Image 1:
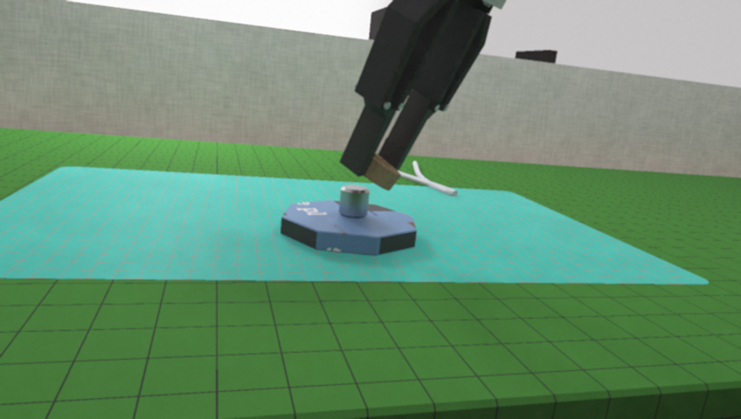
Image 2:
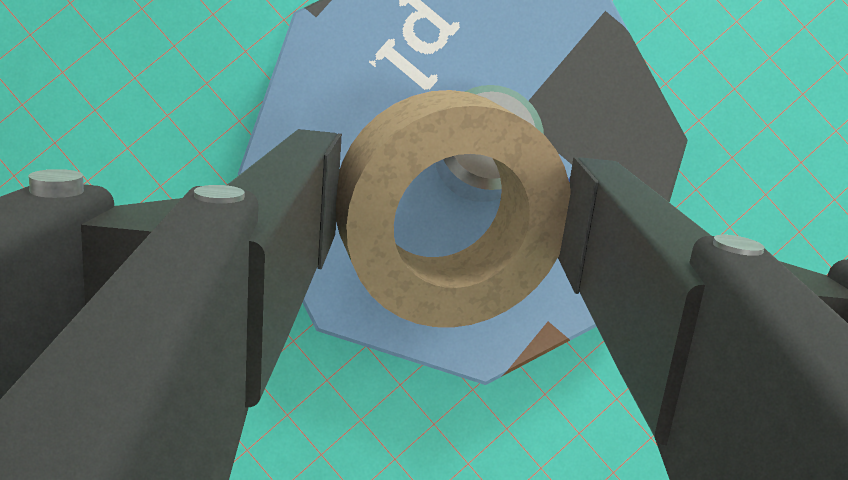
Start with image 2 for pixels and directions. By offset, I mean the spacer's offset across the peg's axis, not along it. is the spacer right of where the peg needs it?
no
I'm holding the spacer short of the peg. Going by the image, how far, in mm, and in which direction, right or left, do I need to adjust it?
10.7 mm, right
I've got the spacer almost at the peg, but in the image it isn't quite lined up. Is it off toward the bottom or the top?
bottom
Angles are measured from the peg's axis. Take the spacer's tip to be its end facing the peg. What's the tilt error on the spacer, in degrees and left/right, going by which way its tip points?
13° left
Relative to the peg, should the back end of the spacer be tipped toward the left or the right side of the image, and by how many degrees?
Toward the left side, 13 degrees
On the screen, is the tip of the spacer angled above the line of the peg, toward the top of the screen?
Yes
